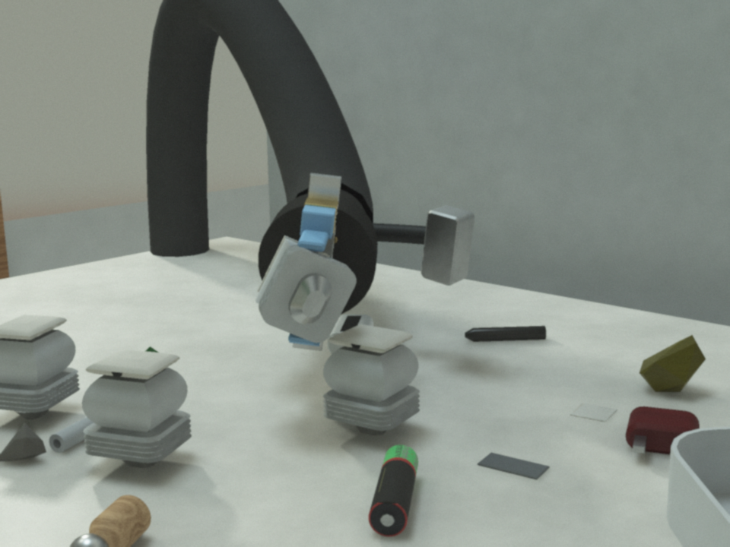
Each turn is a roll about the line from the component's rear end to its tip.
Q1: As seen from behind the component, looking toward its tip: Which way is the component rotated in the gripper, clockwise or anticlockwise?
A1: anticlockwise
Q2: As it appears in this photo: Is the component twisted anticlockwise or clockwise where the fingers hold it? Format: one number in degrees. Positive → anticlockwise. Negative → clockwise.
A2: -20.9
